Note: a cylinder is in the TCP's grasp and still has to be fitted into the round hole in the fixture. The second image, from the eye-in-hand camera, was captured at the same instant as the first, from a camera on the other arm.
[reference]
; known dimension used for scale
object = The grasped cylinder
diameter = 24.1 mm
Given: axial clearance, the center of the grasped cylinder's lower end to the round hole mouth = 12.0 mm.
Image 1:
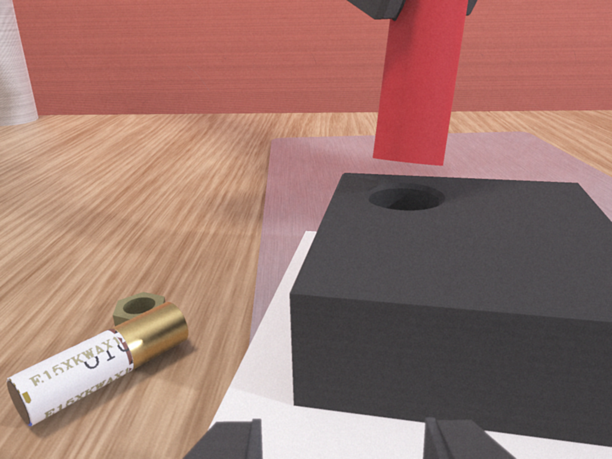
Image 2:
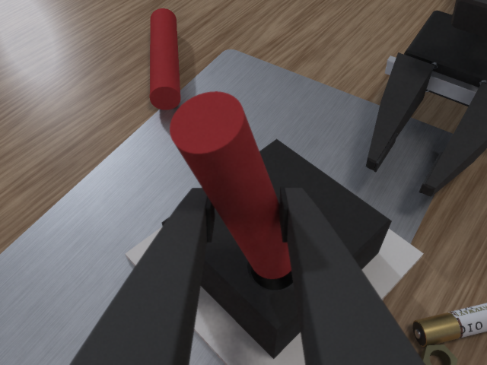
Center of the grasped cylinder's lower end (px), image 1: (407, 161)
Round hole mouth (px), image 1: (404, 195)
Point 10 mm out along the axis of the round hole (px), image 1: (406, 168)
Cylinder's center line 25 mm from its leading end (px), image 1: (417, 86)
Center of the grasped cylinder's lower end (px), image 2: (273, 255)
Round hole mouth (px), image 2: (274, 266)
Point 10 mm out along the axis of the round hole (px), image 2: (275, 257)
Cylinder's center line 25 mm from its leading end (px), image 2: (263, 235)
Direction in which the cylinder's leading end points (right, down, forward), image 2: [0.24, 0.51, 0.83]
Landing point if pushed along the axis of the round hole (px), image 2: (272, 267)
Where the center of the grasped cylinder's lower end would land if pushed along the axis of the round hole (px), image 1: (405, 194)
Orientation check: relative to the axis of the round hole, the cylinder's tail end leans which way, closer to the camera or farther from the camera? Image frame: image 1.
Farther
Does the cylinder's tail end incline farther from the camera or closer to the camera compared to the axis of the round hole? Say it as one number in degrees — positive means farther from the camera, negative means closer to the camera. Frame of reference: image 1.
15
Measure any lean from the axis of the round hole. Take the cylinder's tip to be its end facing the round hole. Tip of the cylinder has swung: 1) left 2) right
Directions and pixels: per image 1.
1
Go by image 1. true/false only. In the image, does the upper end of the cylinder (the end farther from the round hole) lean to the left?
false
